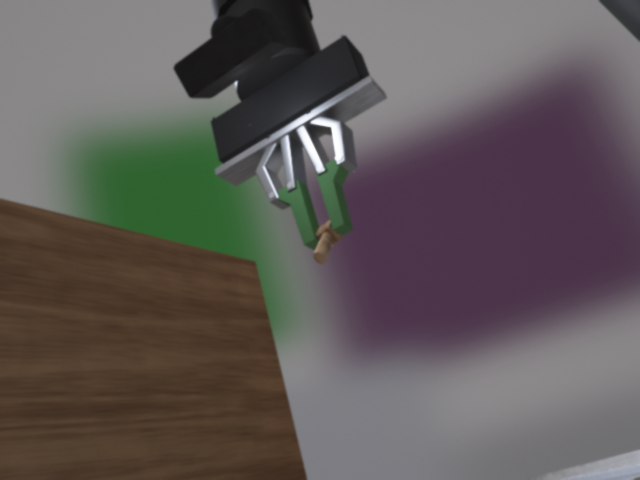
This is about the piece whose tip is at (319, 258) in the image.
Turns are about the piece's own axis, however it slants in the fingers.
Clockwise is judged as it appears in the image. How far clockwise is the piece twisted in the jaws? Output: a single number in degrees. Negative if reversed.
-9

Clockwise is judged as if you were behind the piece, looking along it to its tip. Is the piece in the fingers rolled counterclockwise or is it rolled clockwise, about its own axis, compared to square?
clockwise
